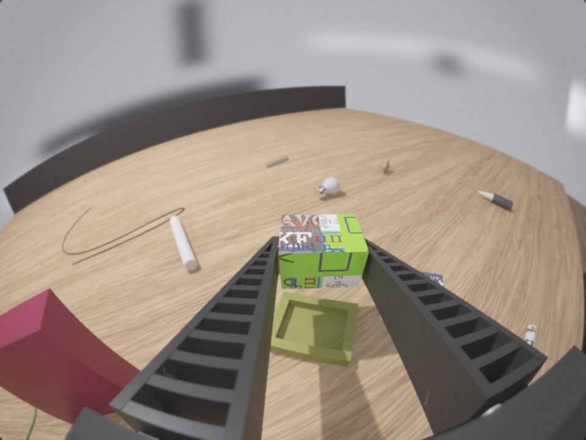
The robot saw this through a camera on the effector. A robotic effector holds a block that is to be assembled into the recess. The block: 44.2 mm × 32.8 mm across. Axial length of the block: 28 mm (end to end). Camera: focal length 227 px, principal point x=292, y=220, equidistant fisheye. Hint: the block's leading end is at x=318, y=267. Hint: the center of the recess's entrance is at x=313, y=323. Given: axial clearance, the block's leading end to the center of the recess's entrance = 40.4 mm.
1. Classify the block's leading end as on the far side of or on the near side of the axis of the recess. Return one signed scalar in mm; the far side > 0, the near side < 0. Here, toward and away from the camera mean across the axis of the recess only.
17.2
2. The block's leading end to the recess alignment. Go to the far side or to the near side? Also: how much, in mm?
17.2 mm to the near side
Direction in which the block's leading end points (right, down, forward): [0.01, 0.82, 0.58]
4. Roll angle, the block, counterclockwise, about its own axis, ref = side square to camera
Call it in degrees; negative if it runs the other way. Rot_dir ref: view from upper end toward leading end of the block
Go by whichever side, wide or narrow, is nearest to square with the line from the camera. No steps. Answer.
9
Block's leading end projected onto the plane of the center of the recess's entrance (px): x=317, y=304
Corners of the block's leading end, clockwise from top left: x=283, y=249, x=348, y=248, x=358, y=286, x=281, y=288
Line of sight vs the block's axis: 43°
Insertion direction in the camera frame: [0.06, 0.82, 0.57]
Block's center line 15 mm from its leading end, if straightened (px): x=318, y=249
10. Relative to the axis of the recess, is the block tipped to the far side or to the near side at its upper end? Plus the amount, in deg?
0°
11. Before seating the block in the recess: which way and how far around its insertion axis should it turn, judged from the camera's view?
clockwise 16°
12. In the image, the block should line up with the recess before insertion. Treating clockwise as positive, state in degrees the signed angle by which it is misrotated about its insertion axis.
-16°
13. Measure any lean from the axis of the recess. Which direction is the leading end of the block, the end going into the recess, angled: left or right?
left
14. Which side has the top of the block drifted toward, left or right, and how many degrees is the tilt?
Right, 3°
